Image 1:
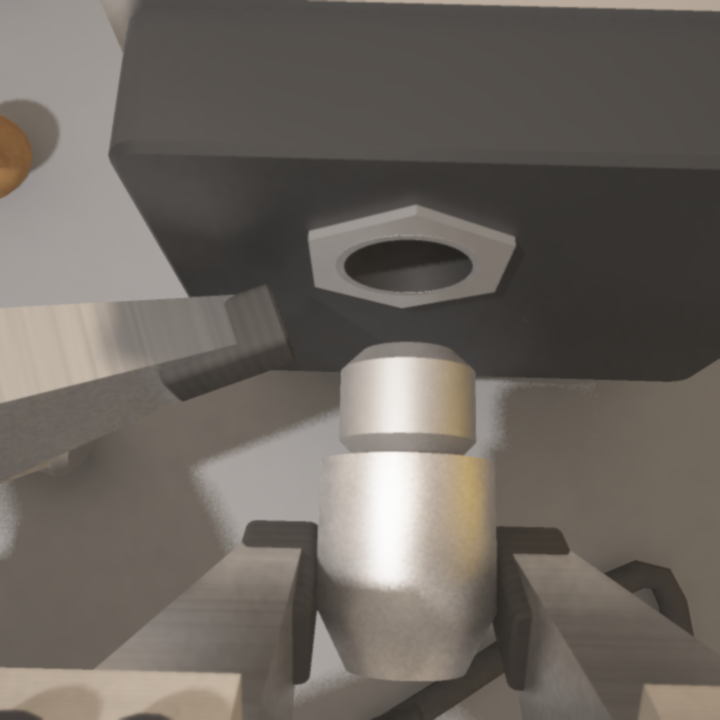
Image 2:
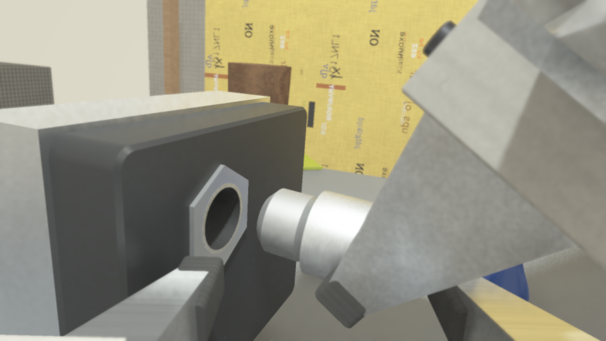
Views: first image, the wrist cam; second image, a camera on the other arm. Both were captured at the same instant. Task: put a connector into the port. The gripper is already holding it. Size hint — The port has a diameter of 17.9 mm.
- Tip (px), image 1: (408,354)
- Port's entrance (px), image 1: (408,268)
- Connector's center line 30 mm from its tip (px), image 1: (405,596)
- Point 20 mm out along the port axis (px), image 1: (406,408)
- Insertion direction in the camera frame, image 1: [0.03, -0.96, 0.29]
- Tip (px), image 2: (267,217)
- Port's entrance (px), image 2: (223,218)
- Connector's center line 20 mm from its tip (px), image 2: (338,238)
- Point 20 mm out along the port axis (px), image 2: (288,234)
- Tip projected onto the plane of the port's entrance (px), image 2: (223,207)
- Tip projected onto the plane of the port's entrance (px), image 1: (409,257)

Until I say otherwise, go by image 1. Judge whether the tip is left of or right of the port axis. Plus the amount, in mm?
0 mm

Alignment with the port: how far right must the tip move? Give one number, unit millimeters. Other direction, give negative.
0

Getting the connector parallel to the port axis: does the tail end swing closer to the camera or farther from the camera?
Closer

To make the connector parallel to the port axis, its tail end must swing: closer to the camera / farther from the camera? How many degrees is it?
Closer, 3.3°

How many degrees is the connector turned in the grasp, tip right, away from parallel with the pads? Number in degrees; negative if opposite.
0.0

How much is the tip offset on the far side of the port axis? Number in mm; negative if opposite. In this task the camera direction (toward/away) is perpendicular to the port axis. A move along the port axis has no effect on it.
-3

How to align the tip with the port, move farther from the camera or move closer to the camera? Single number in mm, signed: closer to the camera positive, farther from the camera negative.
-3

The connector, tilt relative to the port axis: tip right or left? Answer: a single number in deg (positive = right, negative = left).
-0.1
